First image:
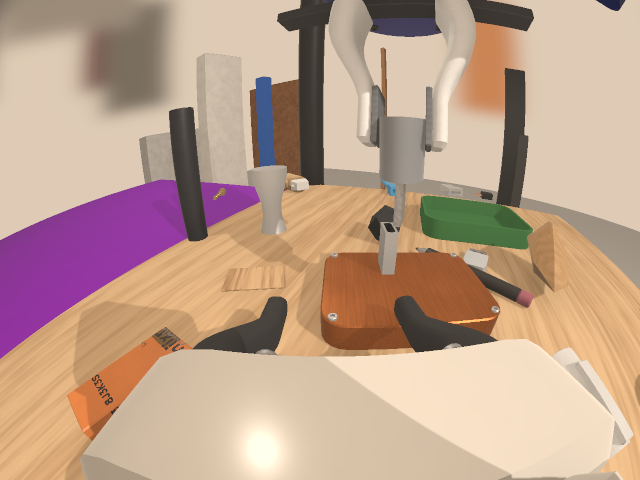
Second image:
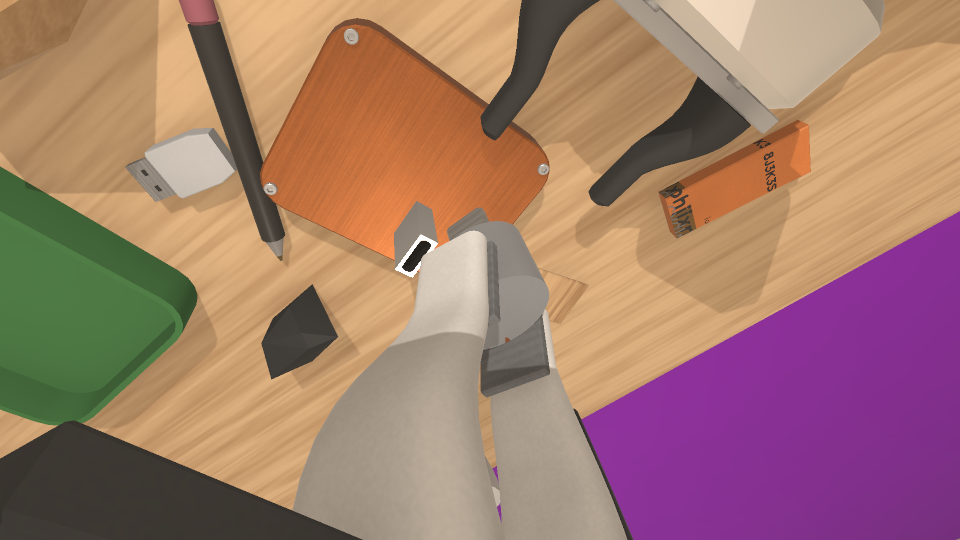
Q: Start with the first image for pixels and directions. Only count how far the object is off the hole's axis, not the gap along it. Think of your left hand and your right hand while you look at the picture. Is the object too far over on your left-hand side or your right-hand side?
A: It's too far over on the right-hand side.
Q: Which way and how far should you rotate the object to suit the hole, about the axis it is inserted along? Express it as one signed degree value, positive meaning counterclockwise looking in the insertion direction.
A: +19.4°
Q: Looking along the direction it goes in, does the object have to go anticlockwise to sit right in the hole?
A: Yes
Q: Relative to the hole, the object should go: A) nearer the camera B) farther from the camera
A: B
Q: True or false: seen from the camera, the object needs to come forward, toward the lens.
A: False
